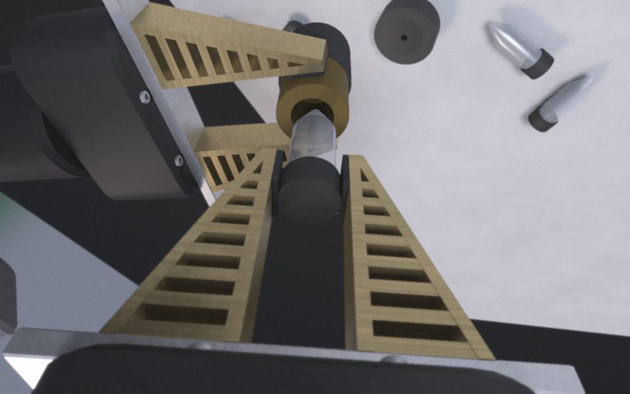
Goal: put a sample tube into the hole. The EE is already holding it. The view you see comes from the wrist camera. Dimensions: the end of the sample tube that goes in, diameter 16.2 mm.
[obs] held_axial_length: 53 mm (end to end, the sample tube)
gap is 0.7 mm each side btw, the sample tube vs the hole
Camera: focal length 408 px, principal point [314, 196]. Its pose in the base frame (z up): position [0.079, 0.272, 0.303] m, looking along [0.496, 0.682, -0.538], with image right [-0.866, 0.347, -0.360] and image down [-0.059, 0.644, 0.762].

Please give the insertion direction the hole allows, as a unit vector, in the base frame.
[0.35, 0.02, -0.94]

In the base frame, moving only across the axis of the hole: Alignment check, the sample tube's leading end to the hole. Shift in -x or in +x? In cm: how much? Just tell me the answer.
+x, 0.18 cm

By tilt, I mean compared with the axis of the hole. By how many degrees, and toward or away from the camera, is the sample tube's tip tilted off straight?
4 degrees, away from the camera.

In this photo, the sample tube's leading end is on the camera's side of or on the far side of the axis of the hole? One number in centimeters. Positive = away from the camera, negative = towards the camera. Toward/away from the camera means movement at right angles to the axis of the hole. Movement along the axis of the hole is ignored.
-0.19

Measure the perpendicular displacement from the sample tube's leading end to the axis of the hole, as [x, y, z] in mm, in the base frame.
[1.8, 1.3, 0.7]

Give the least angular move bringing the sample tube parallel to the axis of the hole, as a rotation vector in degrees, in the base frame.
[-4, 2, -1]

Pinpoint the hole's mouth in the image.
[312, 116]

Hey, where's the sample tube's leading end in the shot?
[315, 113]

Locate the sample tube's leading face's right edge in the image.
[320, 113]

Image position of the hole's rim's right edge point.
[334, 118]

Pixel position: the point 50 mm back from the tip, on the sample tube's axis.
[309, 196]

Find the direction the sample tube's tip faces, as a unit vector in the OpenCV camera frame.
[0.04, -0.66, 0.75]

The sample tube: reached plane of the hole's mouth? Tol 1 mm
Yes

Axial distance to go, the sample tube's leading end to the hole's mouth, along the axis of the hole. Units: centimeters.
0.03 cm

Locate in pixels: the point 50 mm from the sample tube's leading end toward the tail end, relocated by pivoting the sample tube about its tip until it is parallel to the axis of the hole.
[309, 205]

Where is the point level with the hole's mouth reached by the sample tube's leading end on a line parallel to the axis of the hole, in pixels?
[315, 113]
